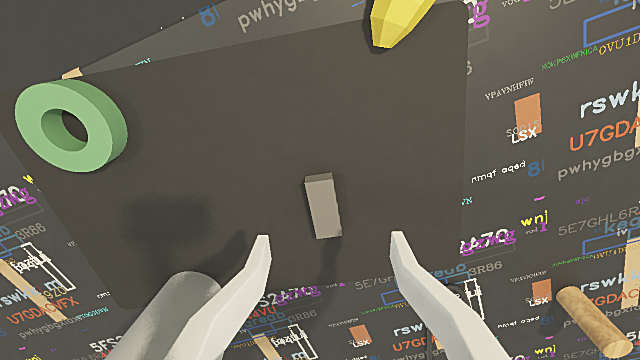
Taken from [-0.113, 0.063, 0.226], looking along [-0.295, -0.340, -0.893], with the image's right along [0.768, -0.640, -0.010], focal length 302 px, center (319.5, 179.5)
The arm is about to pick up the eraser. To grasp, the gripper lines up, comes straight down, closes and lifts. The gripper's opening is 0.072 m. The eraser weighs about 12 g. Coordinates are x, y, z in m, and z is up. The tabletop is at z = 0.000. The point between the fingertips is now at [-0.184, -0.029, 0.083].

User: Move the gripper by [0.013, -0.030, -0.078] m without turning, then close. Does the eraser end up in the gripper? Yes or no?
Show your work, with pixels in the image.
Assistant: Open fingertips: [319, 202] and [405, 200]
Their height above the table: 0.006 m
Way in: a finger hits the eraser at [318, 196].
Answer: No

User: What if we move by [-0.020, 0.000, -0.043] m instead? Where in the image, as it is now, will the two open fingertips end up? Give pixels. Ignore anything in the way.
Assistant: [259, 223] and [356, 221]

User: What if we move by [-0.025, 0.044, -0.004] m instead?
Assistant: [187, 218] and [310, 215]

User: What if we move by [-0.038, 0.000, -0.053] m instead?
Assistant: [245, 228] and [336, 225]

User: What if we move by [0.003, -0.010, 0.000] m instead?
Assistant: [285, 254] and [404, 252]

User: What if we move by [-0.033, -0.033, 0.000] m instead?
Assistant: [268, 302] and [376, 300]

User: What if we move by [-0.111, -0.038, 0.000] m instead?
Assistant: [198, 353] and [294, 352]

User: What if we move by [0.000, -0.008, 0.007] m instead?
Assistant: [277, 263] and [400, 260]

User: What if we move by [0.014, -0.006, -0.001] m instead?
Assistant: [294, 239] and [416, 236]
